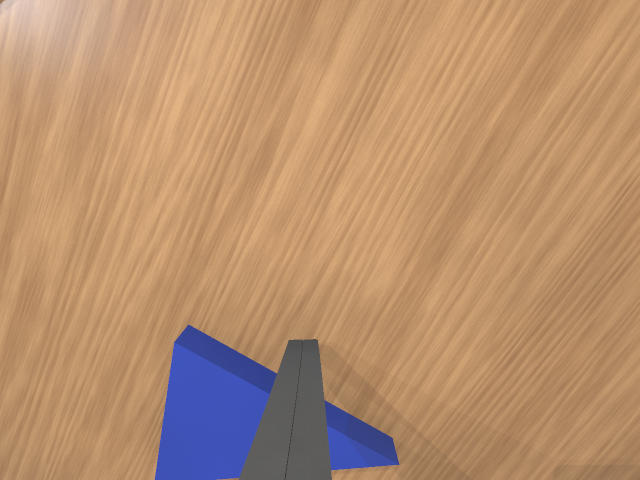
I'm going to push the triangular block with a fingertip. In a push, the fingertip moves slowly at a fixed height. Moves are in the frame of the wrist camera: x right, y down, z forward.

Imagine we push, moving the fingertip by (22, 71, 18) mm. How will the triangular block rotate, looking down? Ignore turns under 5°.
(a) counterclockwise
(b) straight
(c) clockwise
c
